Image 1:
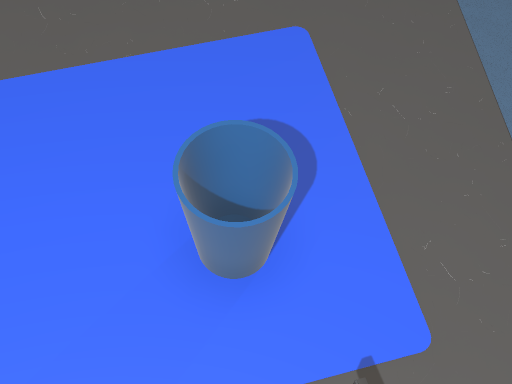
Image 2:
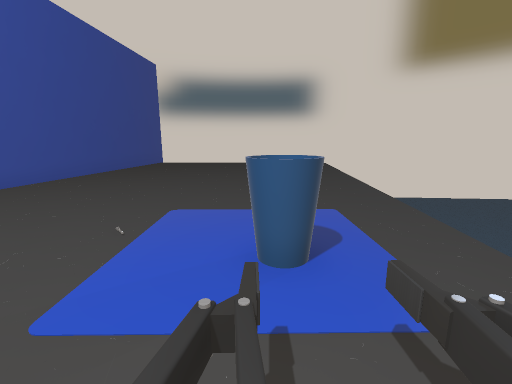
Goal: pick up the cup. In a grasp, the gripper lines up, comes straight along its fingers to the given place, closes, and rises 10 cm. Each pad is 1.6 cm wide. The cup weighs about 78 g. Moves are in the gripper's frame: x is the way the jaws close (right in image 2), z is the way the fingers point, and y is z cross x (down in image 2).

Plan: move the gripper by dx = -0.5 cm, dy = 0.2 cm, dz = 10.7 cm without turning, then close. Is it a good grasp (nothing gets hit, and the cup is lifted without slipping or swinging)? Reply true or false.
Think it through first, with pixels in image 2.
Open fingertips: (249, 220) and (322, 220)
Their height above the table: 5.0 cm
Way in: clear.
The fingers overlap it by 0.6 cm from their tips.
They only catch its edge, so the first finger pushes it aside.
Answer: false
